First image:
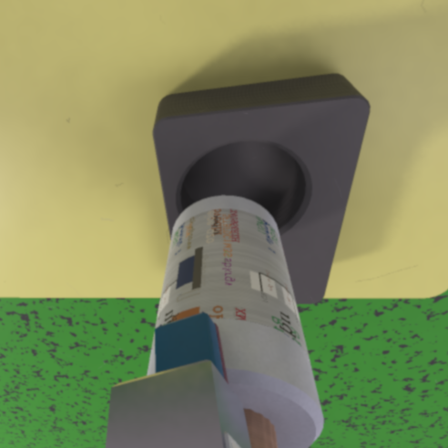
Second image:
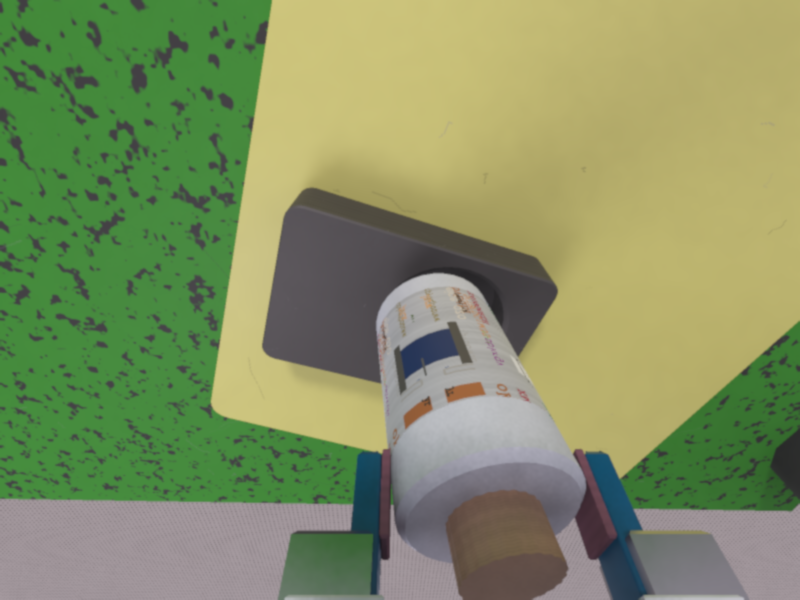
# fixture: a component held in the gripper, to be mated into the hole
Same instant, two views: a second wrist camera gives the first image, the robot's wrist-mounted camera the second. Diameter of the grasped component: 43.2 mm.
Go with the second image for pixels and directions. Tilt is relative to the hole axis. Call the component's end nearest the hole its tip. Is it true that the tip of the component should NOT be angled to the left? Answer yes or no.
yes

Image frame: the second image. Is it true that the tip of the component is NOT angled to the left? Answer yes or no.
no

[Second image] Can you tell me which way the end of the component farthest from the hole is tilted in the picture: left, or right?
Right

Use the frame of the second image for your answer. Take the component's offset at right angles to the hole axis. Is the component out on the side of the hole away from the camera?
No

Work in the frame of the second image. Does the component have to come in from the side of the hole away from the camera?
No

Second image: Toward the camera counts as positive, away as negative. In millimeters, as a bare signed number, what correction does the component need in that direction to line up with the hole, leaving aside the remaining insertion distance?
-12

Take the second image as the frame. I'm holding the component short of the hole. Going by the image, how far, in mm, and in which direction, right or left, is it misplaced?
5 mm, left

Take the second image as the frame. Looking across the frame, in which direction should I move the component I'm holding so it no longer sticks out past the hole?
To the right.

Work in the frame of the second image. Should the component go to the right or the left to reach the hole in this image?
The right
